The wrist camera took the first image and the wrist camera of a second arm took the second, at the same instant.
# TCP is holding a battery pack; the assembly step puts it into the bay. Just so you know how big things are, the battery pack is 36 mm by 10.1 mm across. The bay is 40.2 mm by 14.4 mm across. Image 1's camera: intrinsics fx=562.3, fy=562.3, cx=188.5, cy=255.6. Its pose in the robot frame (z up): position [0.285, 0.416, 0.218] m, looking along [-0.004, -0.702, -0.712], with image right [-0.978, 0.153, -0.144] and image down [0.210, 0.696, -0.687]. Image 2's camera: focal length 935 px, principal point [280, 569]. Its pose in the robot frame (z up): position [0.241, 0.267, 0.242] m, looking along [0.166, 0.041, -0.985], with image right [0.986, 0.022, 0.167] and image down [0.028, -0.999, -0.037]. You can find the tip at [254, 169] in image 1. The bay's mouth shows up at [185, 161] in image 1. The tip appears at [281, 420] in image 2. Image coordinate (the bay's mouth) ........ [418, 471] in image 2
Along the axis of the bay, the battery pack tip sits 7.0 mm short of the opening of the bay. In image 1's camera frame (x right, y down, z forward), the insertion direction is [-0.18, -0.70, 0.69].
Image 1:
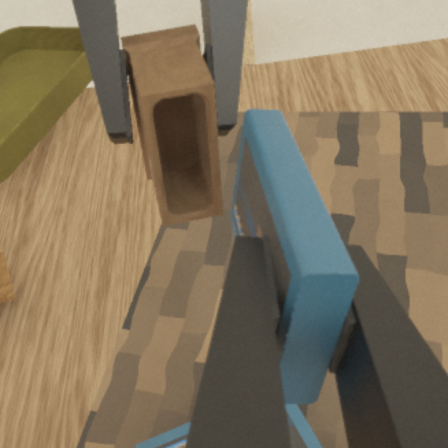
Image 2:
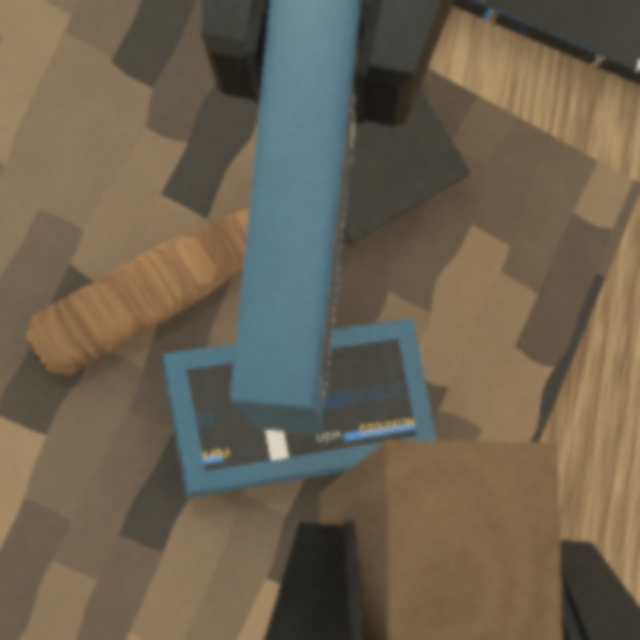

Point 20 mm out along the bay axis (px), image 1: [199, 206]
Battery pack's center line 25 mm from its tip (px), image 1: [270, 221]
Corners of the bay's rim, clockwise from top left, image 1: [151, 103], [205, 93], [214, 210], [169, 218]
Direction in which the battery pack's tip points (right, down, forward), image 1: [-0.07, -0.62, 0.78]
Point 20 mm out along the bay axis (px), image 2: [416, 324]
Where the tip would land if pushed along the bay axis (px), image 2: [282, 472]
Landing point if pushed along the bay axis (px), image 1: [247, 155]
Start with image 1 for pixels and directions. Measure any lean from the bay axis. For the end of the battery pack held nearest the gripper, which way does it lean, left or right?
left
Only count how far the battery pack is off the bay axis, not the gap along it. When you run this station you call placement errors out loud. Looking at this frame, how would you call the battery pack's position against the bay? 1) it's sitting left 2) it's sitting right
2
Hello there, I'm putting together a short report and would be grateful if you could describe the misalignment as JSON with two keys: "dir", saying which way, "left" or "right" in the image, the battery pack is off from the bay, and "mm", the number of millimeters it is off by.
{"dir": "right", "mm": 17.2}
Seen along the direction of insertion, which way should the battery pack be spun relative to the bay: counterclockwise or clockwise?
It should be spun counterclockwise.
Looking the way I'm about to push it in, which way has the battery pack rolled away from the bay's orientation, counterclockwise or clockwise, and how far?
Clockwise, 10°.
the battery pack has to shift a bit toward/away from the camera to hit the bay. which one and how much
toward, 6.0 mm
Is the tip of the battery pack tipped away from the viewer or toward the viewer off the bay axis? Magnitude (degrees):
8° away
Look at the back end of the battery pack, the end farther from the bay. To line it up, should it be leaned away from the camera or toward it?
Away
